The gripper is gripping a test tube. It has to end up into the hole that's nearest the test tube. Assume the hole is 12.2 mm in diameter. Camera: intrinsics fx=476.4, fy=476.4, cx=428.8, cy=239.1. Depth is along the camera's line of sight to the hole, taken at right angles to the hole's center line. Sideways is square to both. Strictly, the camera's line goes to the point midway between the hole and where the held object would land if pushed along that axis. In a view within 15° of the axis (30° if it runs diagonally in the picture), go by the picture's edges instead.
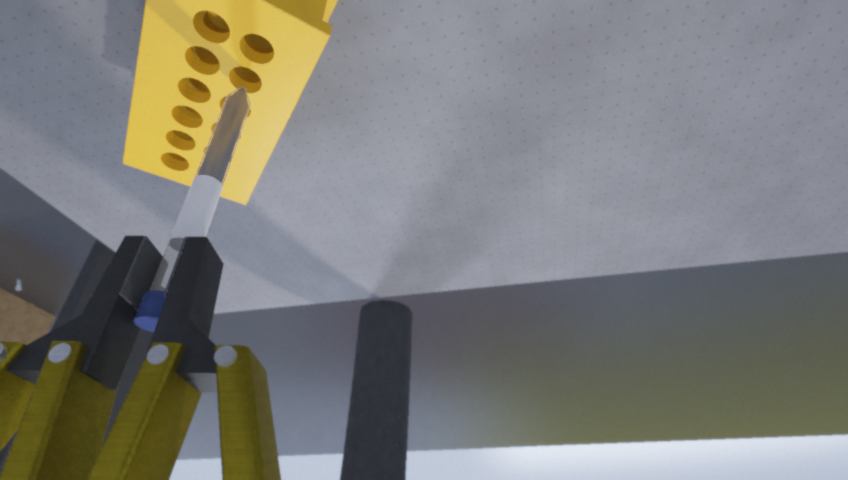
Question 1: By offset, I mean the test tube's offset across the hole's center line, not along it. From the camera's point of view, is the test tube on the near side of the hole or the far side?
The far side.
